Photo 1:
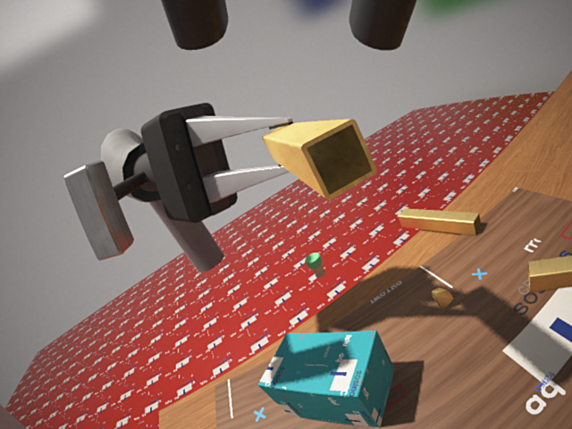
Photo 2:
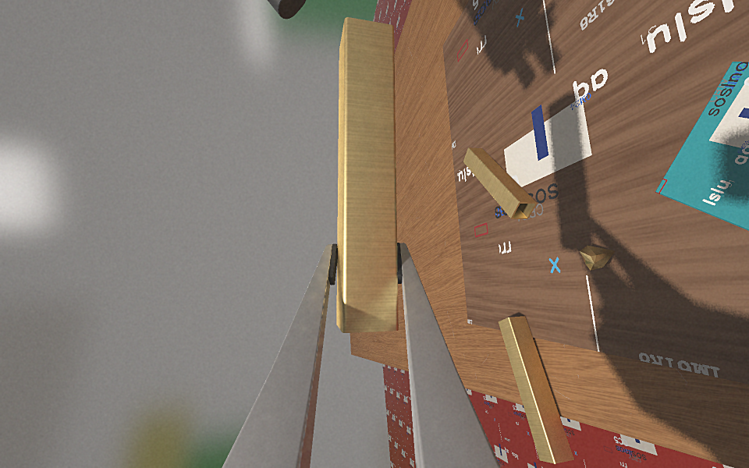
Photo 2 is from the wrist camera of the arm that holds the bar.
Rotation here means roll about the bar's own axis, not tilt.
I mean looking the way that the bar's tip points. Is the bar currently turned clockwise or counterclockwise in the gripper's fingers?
Clockwise
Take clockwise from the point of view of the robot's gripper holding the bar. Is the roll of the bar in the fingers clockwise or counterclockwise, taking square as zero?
Clockwise
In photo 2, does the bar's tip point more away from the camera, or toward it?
Away
